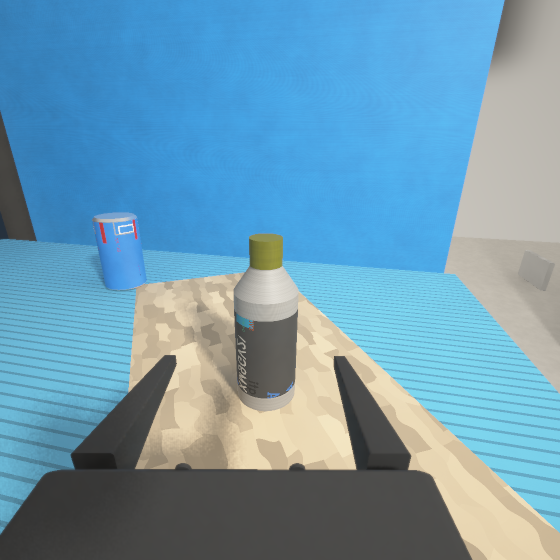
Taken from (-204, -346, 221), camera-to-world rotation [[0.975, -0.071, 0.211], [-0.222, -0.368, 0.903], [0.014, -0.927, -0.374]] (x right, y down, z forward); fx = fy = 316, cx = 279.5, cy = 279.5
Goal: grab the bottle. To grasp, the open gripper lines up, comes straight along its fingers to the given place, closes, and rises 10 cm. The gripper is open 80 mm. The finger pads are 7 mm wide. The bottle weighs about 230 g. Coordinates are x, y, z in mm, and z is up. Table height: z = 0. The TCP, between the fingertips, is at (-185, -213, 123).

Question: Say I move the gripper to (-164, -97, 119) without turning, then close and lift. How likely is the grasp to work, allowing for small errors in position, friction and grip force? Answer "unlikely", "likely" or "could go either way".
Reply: could go either way

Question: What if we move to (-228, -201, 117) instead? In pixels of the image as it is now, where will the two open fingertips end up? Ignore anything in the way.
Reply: (93, 364) and (247, 365)

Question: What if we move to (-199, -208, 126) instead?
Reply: (148, 351) and (305, 352)

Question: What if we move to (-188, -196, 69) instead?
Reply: (183, 416) and (312, 417)

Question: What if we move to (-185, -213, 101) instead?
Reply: (180, 393) and (330, 394)

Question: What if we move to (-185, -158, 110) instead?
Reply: (184, 327) and (302, 327)

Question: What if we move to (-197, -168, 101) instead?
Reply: (167, 348) and (289, 349)

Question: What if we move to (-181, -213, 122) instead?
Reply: (185, 360) and (341, 361)
